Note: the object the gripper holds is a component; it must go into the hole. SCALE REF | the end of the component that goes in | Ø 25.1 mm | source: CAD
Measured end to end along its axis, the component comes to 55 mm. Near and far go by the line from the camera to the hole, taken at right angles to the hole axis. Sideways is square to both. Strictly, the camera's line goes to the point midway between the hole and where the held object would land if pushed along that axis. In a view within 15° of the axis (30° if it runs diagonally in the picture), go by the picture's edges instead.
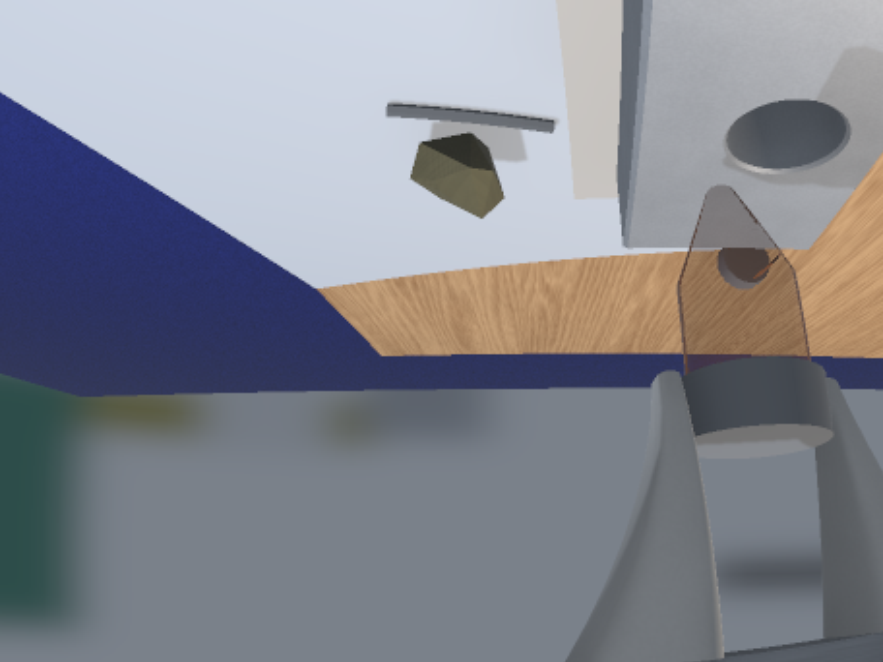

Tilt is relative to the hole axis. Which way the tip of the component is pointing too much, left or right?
It points too much to the left.
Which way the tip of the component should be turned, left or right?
It should be turned to the right.
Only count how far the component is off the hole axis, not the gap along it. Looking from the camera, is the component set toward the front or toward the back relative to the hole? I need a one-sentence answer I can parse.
It is set toward the back.
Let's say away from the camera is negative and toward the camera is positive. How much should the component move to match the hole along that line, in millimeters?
+4 mm
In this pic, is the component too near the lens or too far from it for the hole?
Too far
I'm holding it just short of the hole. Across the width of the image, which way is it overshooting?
To the left.
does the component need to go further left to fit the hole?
no
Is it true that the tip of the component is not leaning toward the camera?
Yes
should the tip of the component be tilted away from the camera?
no
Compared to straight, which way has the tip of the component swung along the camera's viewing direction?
Away from the camera
